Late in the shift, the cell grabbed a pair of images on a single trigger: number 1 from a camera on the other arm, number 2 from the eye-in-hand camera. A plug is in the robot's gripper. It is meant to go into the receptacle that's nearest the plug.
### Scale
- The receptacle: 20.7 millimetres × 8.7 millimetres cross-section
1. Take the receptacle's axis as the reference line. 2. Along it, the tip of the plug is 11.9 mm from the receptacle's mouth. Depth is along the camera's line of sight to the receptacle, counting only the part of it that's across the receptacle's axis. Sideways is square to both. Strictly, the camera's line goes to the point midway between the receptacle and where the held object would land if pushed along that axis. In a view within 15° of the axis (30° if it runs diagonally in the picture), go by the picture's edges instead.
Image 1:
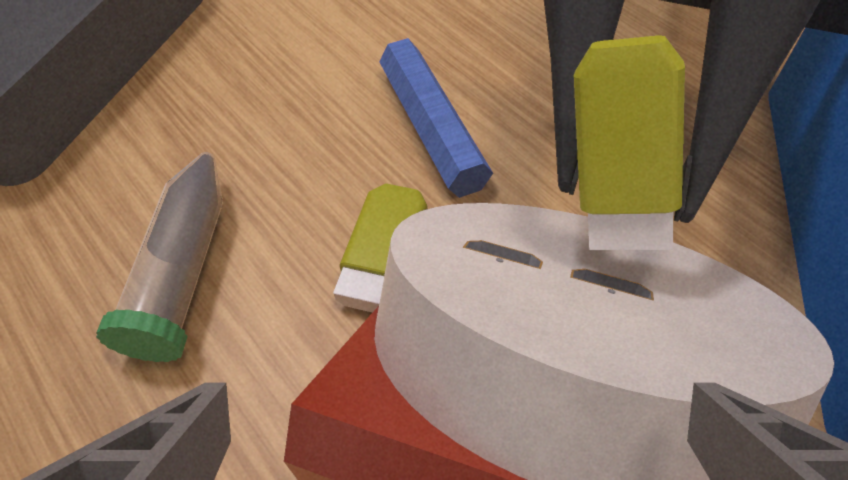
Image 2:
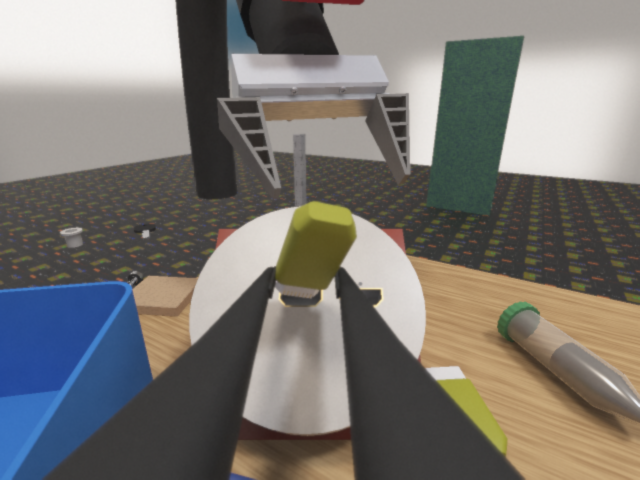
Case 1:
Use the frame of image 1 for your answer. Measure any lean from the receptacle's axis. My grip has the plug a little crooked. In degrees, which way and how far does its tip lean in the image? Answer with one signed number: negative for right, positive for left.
-15.7°
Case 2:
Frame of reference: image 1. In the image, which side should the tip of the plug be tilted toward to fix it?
Left
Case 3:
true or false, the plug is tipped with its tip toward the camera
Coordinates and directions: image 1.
false
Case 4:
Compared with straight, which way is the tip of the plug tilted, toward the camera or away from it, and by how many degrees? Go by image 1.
Away from the camera, 11.9°
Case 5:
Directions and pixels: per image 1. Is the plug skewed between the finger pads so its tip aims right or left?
Right
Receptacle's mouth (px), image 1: [611, 282]
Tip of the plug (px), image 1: [630, 242]
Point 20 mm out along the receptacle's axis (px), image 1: [633, 212]
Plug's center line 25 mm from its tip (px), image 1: [629, 152]
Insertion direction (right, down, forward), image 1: [-0.18, 0.92, 0.35]
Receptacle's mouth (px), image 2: [300, 297]
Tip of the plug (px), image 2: [296, 288]
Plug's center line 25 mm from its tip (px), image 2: [310, 257]
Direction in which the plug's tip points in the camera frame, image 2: [-0.29, 0.63, 0.72]
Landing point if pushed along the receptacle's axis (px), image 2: [297, 298]
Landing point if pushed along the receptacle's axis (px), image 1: [617, 283]
